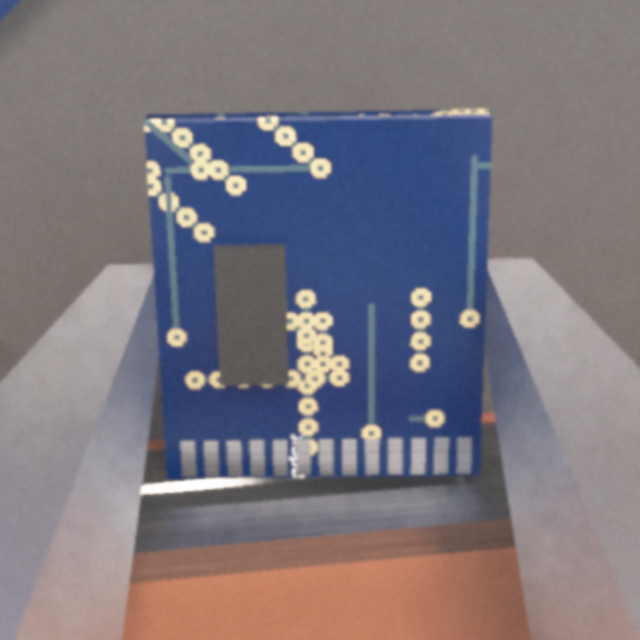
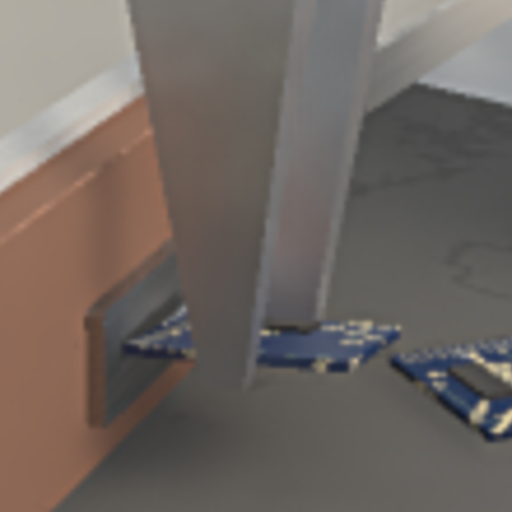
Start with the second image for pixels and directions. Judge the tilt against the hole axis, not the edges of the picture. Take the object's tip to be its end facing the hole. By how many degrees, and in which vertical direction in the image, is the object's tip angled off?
3° down
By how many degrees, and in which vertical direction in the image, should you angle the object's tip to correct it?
3° up
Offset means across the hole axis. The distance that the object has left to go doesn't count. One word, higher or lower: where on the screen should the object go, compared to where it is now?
higher
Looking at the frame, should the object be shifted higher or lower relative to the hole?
Higher
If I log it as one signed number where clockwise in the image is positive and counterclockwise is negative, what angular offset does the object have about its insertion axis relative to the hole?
9°
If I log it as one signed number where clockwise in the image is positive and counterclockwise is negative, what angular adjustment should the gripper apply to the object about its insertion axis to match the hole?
-9°
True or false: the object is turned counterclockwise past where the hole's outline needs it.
False
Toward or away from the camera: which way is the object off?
Toward the camera
